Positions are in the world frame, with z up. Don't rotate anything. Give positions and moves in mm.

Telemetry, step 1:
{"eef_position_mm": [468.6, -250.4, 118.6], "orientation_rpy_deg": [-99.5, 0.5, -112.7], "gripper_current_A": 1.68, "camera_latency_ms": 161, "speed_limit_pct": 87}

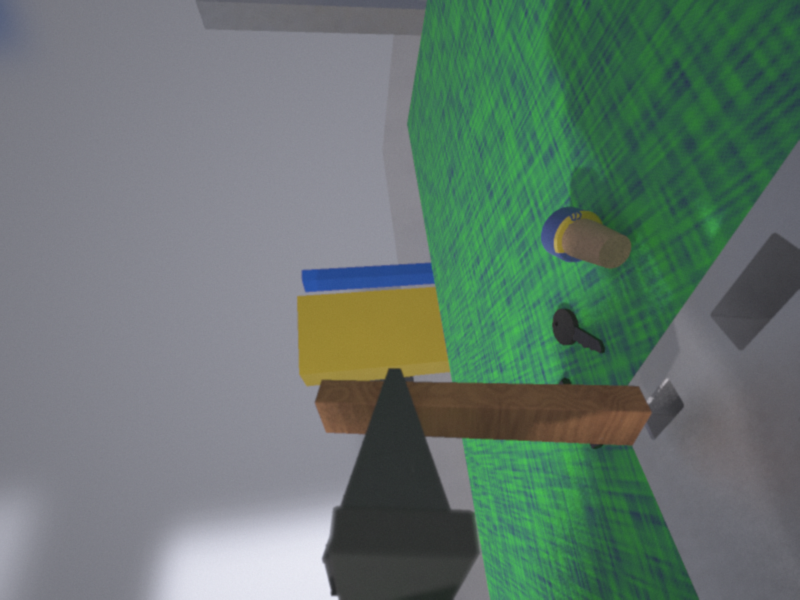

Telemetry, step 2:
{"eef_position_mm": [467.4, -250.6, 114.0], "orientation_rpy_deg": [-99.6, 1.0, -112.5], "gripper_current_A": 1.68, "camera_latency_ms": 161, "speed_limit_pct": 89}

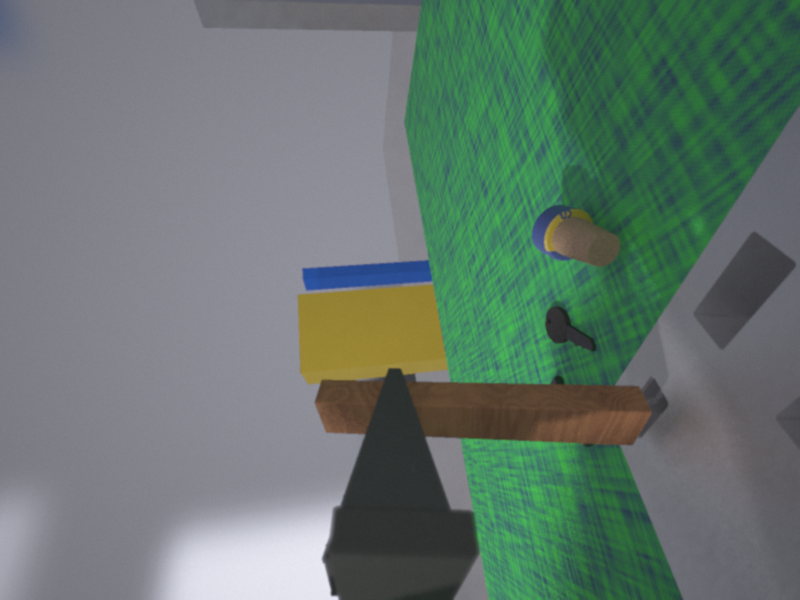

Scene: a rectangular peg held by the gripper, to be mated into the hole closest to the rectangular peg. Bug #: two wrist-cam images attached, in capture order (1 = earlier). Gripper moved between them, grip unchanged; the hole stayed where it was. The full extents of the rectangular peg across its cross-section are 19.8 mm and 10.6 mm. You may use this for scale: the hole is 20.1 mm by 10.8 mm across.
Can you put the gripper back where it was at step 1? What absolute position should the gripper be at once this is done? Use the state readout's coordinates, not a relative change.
[468.6, -250.4, 118.6]
